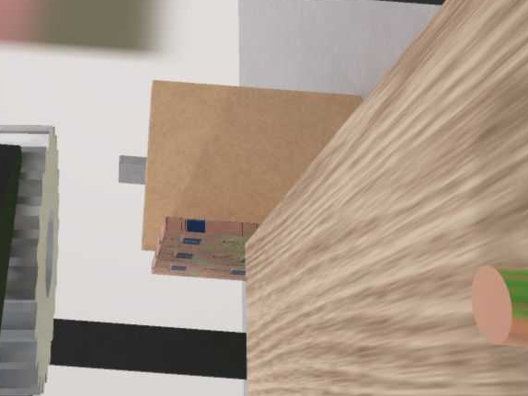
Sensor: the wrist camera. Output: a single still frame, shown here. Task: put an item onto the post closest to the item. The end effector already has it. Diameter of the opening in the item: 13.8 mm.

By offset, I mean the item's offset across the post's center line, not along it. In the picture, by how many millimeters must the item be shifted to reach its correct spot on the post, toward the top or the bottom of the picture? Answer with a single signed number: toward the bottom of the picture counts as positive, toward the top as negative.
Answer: +3 mm

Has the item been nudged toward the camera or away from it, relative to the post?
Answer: Away from it

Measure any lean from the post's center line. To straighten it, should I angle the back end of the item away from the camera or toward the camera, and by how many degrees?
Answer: Away from the camera, 2 degrees

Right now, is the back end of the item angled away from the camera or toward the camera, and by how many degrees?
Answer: Toward the camera, 2 degrees

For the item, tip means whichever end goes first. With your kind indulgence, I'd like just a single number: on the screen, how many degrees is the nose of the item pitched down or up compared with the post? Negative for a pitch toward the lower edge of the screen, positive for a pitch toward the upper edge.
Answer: +4°

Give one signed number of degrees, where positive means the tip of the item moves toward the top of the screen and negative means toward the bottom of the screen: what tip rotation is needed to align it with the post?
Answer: -4
